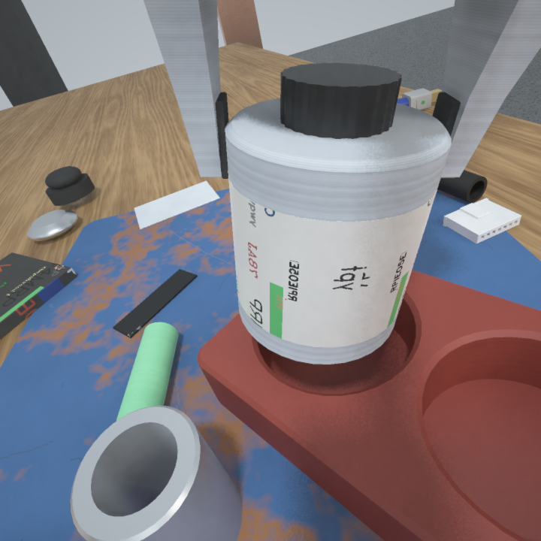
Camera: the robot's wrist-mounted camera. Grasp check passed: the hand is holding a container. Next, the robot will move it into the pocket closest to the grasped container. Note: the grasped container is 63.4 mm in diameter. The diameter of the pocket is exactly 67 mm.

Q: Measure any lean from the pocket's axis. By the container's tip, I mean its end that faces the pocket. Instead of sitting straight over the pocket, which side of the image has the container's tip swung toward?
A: Left
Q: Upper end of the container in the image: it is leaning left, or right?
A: right
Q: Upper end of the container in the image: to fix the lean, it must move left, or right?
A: left
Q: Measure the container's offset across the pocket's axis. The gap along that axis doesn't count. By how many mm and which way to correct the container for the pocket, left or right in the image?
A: 5.8 mm right
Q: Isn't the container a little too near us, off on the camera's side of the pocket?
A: No
